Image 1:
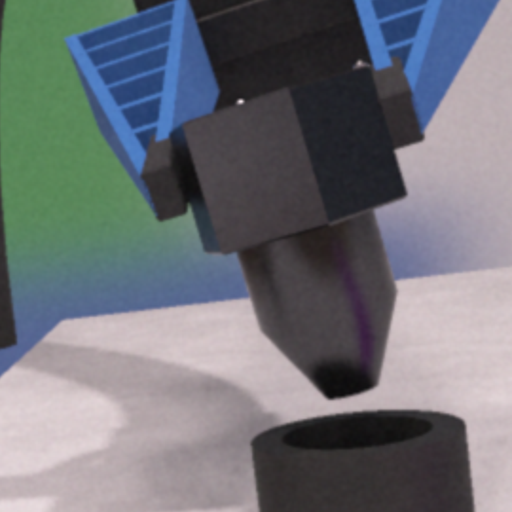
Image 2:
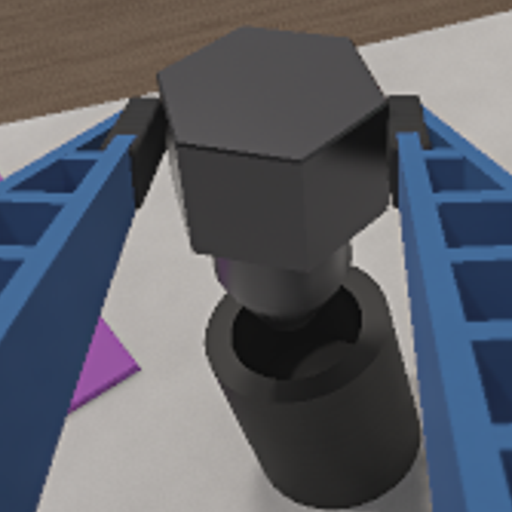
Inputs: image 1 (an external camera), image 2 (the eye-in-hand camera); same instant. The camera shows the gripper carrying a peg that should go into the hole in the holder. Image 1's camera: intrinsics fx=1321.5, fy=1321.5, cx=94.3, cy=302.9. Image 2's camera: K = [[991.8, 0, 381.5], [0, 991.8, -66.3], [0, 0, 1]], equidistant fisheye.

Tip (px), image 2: (287, 312)
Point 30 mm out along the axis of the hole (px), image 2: (260, 228)
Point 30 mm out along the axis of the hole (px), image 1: (338, 273)
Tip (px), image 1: (352, 390)
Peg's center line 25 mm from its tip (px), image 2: (279, 224)
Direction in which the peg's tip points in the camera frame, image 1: [0.30, 0.95, 0.07]
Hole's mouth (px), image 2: (295, 326)
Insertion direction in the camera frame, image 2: [0.17, 0.86, 0.47]
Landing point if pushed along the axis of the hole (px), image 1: (356, 429)
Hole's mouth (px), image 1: (356, 432)
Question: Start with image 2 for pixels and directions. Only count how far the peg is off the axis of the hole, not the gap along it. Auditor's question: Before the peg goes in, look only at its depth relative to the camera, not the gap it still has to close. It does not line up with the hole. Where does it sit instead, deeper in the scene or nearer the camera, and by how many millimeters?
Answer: Nearer the camera, 2.1 mm
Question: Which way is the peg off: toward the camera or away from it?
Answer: Toward the camera, 2.1 mm.
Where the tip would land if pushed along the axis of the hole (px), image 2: (295, 334)
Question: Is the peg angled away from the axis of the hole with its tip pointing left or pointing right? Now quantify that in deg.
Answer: 10 deg left
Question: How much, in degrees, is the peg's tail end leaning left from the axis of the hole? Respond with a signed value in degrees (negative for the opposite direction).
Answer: -10
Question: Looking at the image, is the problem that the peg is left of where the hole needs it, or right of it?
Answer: It's left of it.
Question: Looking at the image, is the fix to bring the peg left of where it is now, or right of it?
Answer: The fix is to bring it right.
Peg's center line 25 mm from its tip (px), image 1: (314, 264)
